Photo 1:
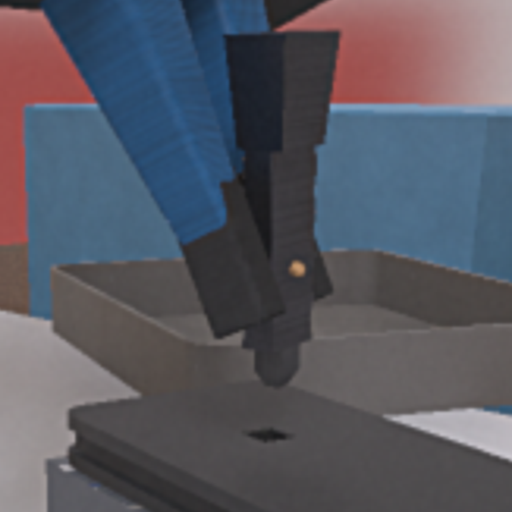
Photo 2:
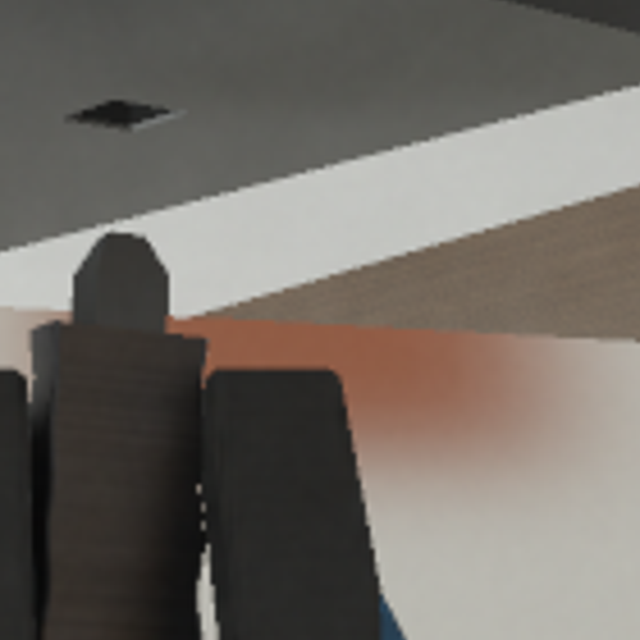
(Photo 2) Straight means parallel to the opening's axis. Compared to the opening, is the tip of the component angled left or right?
Right.

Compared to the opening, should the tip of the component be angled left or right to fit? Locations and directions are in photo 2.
Left.

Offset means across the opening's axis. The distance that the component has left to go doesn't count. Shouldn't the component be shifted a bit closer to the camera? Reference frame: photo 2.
Yes
